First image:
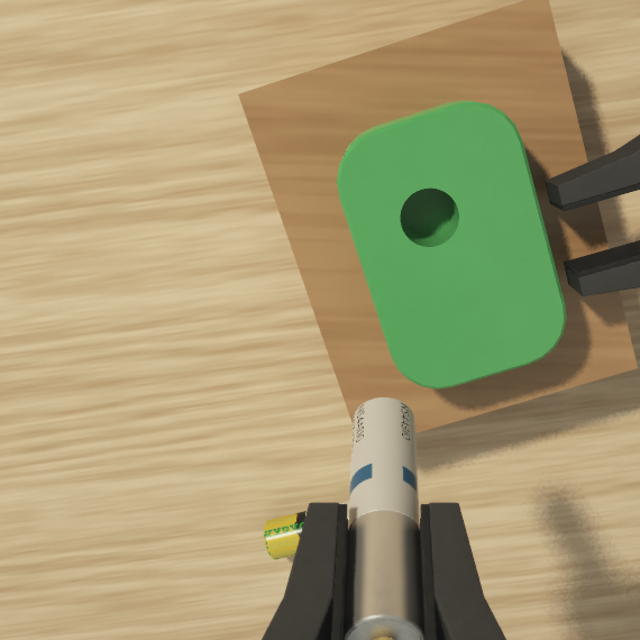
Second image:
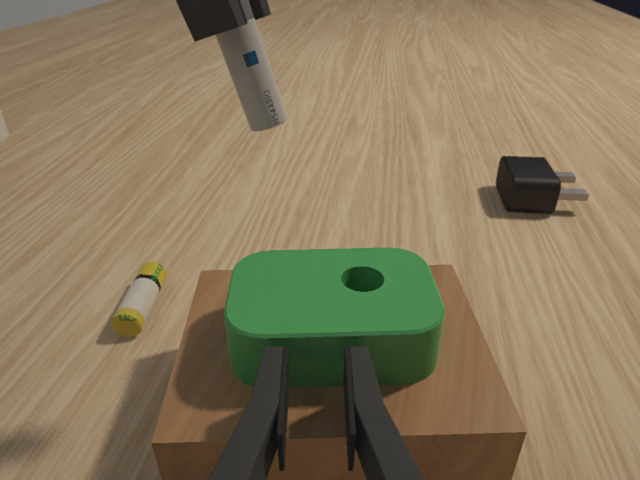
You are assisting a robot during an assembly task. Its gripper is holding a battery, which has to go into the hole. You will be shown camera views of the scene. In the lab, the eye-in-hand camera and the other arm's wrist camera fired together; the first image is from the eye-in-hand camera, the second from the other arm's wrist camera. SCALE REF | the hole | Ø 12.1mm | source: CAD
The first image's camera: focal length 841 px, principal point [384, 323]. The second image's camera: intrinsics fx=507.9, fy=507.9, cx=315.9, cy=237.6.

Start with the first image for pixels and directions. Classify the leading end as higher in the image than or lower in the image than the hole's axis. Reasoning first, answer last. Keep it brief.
Leading end at [383, 420], hole at [429, 217]
Gap along the axis ≈ 38.6 mm
Pushed straight in, it lands at [382, 351]
Its miss has a component of 133.5 px toward the bottom of the picture
Scale that way ≈ 4.64 px/mm
Offset = 133.5 / 4.64 = 28.8 mm
Final answer: Lower
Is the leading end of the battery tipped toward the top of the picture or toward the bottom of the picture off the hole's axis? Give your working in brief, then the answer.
Leading end at [383, 420]
30 mm back along its center line: [383, 557]
If it were straight, that would be at [386, 504]
The difference has a component of 58.7 px toward the bottom of the picture
At about 6.48 px/mm, that's 58.7 / 6.48 = 9.1 mm
Its tail end leans asin(9.1 / 30) = 18° that way, so its leading end points toward the top of the picture
Final answer: Up
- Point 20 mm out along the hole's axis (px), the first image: [436, 234]
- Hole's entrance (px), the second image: [362, 278]
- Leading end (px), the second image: [269, 124]
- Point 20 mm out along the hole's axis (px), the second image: [365, 215]
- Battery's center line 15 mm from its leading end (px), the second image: [249, 69]
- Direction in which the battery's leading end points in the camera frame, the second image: [0.30, 0.86, 0.42]
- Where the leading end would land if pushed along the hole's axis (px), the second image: [277, 246]
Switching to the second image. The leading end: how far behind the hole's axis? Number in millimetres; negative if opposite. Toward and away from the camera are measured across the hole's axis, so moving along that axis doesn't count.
17.4
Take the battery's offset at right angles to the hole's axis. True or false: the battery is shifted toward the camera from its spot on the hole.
False
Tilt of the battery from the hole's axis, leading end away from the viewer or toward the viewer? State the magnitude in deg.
6 degrees toward
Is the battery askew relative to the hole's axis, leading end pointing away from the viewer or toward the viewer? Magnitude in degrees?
6 degrees toward
